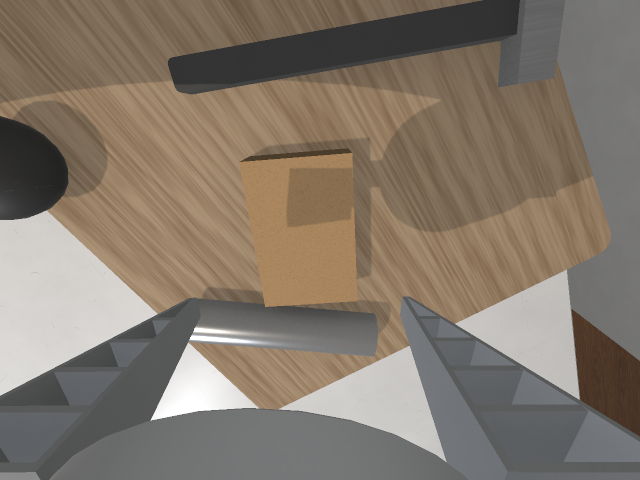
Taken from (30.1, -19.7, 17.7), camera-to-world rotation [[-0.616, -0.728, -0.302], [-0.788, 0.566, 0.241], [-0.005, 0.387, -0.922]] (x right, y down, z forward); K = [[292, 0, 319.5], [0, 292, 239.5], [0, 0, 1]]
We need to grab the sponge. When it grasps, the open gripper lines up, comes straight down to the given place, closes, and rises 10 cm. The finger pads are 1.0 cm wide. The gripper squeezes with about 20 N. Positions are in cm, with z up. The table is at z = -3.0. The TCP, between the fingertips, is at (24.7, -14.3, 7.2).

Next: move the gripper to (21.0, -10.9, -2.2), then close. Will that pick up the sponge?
Yes

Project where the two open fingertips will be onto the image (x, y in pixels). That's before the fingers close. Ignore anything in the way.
(250, 288) and (360, 288)

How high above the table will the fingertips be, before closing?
0.8 cm

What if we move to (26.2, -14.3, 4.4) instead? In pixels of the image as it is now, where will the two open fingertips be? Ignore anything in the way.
(198, 255) and (372, 254)

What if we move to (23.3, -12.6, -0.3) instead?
(238, 268) and (364, 267)

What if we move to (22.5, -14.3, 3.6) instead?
(251, 295) and (405, 294)

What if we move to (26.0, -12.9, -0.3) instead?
(213, 238) and (344, 237)

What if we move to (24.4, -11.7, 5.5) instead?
(182, 317) and (353, 316)

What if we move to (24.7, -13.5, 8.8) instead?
(169, 341) and (395, 341)

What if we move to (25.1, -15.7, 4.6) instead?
(232, 257) and (408, 256)

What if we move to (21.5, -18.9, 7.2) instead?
(328, 300) and (533, 299)
